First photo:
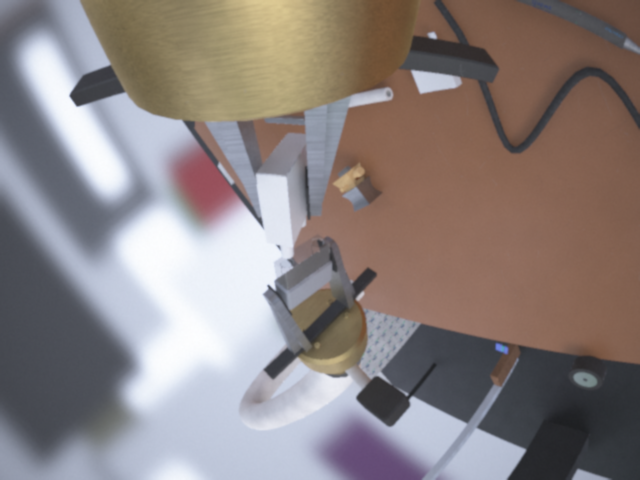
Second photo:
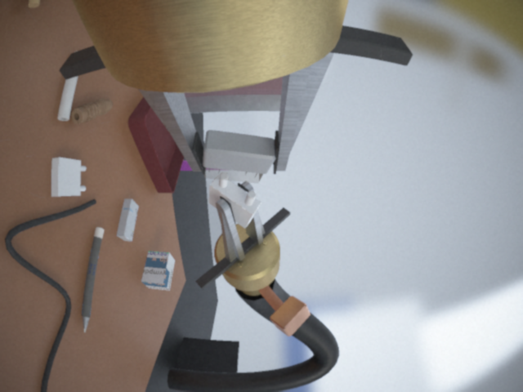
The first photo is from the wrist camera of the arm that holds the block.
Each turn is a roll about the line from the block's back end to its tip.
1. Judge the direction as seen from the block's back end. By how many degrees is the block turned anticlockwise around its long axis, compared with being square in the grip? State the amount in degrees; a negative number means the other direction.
-14
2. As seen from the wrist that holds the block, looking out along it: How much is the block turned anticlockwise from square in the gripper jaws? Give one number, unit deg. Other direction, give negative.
-14
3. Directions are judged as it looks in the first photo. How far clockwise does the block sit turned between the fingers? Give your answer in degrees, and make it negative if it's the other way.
14
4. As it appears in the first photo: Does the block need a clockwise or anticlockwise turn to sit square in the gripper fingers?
Anticlockwise
